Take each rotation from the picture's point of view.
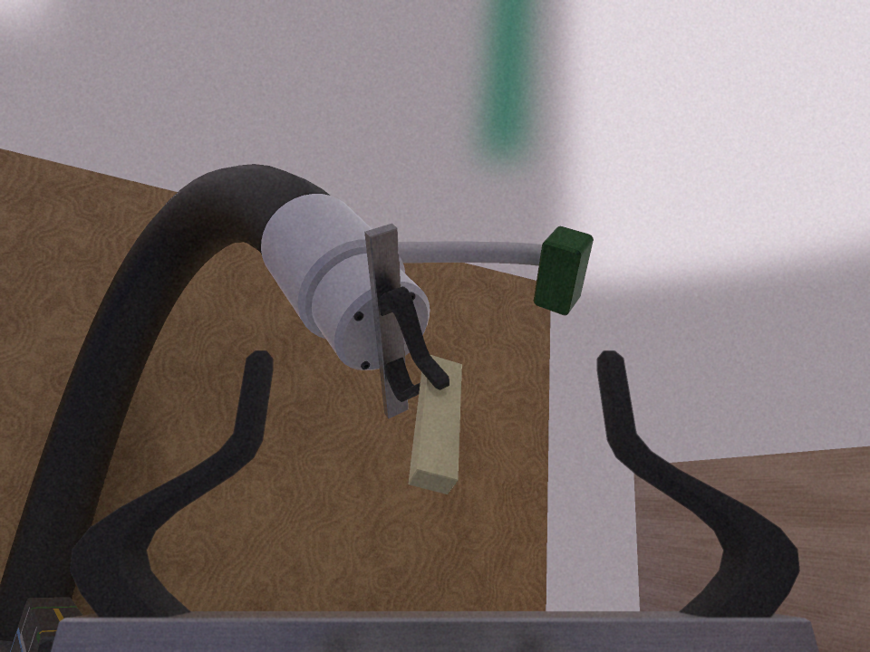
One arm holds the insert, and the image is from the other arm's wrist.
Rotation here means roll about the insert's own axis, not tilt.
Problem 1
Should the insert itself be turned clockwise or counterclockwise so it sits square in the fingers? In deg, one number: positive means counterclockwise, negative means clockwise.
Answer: 20

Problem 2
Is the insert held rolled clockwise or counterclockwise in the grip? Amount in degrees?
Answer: Clockwise, 20 degrees
